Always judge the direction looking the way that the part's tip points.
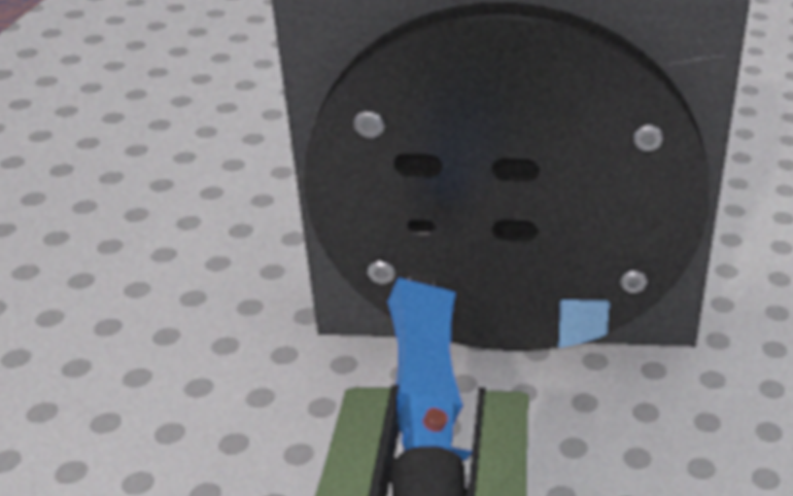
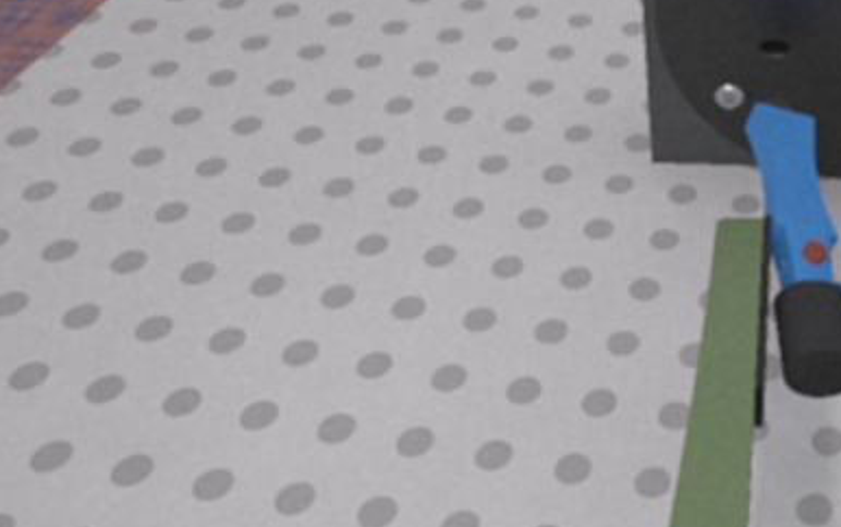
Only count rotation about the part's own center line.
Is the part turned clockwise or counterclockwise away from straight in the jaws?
Clockwise
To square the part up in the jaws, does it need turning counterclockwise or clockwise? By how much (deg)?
21° counterclockwise
